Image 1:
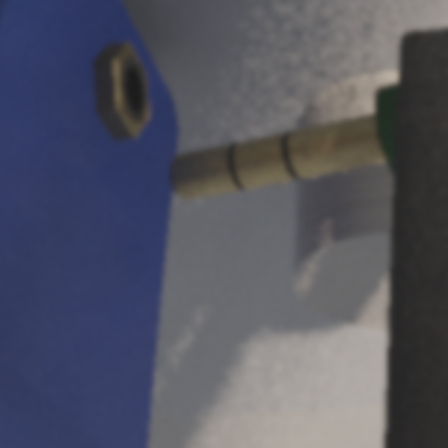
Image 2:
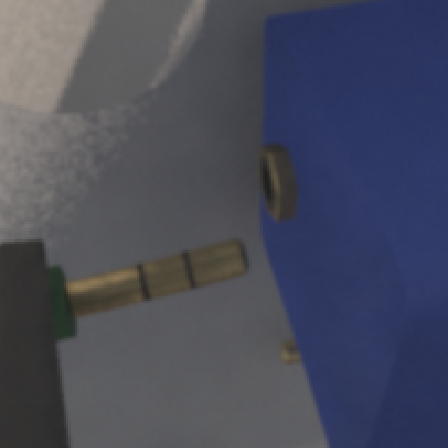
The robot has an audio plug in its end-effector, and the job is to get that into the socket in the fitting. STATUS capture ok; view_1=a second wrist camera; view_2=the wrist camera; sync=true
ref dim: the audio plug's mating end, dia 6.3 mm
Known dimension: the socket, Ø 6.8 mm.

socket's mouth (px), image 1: (134, 89)
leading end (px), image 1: (176, 178)
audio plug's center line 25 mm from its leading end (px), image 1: (353, 142)
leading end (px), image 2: (246, 254)
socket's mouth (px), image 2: (267, 183)
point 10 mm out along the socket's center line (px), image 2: (212, 193)
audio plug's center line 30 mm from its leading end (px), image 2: (67, 300)
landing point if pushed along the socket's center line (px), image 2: (292, 246)
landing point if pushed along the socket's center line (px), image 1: (121, 183)

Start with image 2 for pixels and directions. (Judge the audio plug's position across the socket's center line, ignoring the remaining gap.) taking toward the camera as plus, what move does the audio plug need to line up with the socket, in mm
-11 mm

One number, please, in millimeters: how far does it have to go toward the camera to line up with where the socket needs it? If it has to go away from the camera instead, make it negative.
-11 mm

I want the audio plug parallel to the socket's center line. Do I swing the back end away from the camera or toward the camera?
toward

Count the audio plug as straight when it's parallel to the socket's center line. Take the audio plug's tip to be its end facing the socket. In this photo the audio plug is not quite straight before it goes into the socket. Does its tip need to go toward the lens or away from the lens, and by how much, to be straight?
Away from the lens, 6.2°

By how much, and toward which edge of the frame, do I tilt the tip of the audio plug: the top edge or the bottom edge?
5.4° toward the bottom edge
